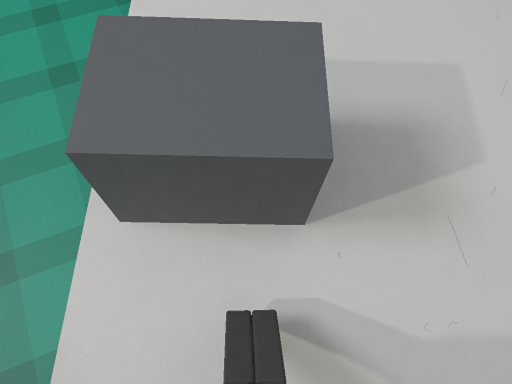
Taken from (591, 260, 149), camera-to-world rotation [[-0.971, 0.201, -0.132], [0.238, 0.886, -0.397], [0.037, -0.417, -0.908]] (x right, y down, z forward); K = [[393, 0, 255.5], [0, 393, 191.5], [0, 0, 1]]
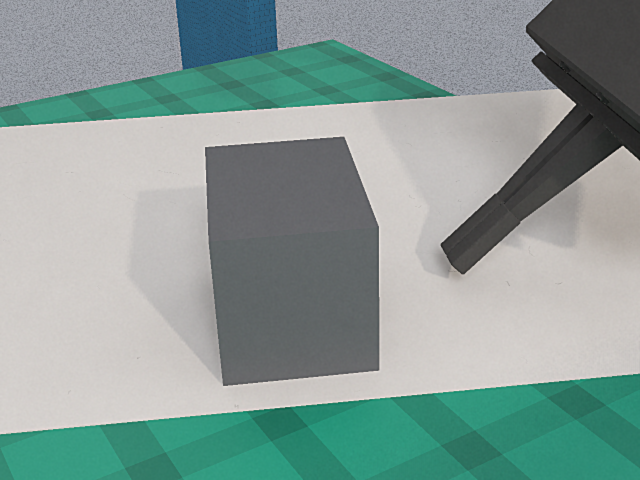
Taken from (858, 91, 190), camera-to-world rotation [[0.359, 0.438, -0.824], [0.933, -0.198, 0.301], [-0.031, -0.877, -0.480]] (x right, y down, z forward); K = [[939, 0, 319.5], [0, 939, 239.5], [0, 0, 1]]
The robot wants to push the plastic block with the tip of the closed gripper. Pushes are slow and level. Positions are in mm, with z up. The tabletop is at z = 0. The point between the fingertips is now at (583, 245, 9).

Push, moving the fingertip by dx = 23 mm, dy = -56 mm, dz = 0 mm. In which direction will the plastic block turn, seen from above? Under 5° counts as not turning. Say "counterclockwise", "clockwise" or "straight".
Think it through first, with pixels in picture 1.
The push goes from (251, 318) to (161, 186).
In picture 1, it goes mostly up.
The center of mass is at (211, 130). Projected to the push's height, it's at (214, 155).
The push's line passes left of the center of mass.
Pushing up, left of the center of mass, turns it clockwise.
Answer: clockwise
